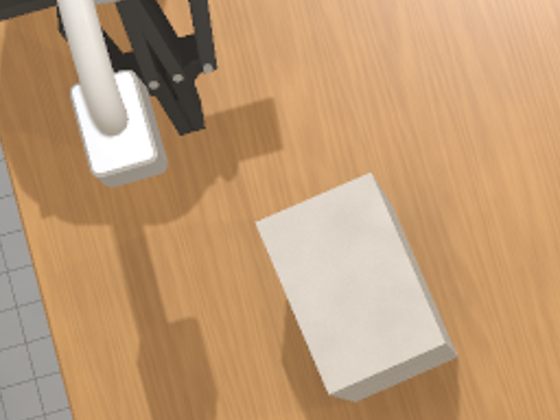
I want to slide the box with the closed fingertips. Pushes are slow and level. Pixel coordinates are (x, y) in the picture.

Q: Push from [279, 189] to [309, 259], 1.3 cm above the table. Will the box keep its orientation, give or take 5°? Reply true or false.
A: false
